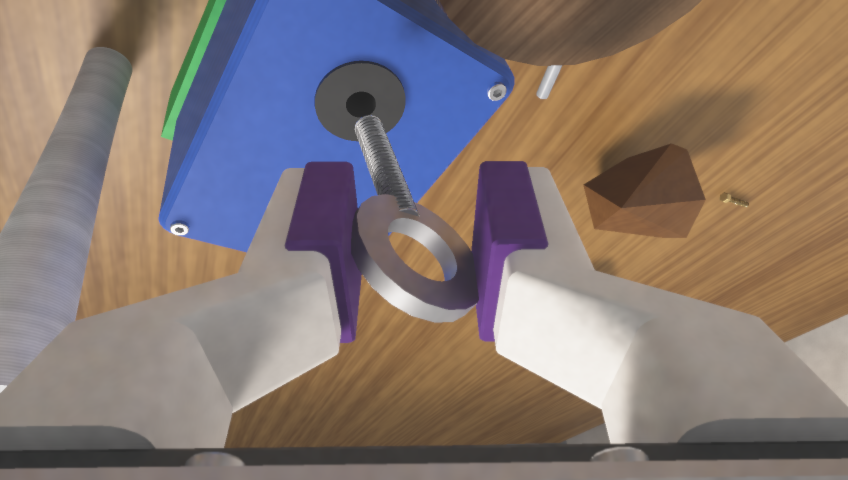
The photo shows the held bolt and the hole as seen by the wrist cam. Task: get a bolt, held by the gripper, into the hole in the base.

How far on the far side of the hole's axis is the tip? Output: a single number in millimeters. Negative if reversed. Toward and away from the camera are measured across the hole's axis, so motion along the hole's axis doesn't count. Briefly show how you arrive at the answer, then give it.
Tip at (368, 126), hole at (361, 104)
Gap along the axis ≈ 12.9 mm
Pushed straight in, it lands at (360, 91)
Its miss has a component of 12.8 px toward the camera
Scale that way ≈ 3.78 px/mm
Offset = 12.8 / 3.78 = 3.4 mm
So: -3.4
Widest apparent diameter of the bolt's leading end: 27 px
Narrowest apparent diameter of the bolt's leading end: 22 px
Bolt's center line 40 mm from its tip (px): (423, 272)
